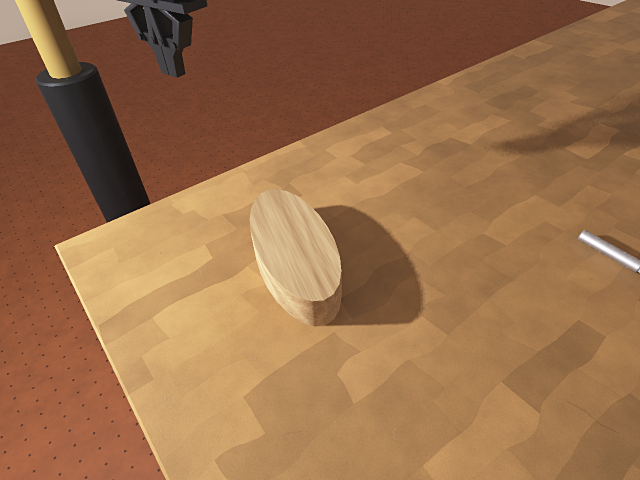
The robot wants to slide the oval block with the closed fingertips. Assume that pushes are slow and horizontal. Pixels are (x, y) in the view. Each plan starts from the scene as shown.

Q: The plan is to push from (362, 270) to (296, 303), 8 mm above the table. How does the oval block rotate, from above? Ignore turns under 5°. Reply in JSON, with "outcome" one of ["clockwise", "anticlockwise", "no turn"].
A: {"outcome": "clockwise"}

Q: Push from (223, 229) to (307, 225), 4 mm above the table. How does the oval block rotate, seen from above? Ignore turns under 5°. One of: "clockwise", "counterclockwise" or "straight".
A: clockwise

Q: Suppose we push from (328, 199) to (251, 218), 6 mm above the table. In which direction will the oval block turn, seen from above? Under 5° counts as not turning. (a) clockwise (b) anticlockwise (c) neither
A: b

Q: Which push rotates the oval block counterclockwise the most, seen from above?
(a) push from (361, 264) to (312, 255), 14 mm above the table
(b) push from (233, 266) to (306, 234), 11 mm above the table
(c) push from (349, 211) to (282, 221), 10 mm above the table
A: (c)
